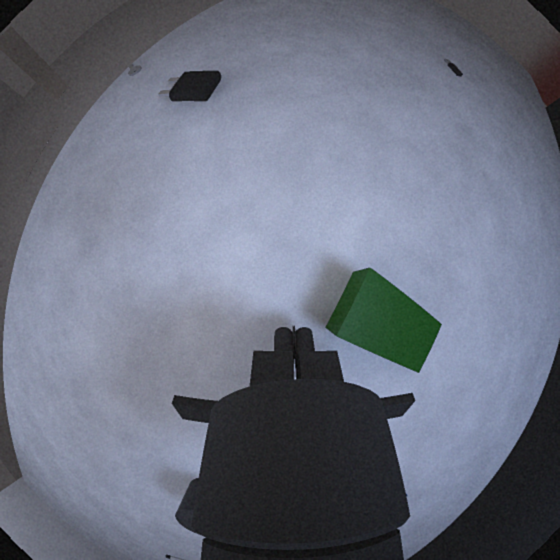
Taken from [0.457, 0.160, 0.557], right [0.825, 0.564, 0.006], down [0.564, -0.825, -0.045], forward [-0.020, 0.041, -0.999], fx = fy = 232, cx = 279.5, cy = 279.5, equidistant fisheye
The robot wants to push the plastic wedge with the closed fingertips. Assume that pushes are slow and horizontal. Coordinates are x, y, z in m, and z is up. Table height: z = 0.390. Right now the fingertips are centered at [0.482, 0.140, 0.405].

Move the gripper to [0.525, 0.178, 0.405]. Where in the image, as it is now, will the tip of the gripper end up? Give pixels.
[374, 324]

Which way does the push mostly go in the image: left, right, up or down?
right

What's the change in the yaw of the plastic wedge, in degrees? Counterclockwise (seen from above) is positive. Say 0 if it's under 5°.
0

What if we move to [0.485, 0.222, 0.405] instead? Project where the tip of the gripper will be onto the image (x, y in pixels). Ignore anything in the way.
[362, 239]
